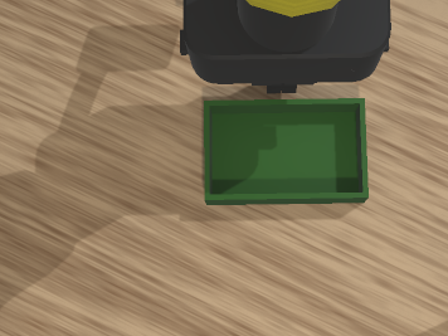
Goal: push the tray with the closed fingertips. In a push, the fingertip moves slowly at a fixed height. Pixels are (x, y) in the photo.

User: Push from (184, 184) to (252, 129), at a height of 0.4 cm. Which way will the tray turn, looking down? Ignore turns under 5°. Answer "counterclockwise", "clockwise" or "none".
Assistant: clockwise
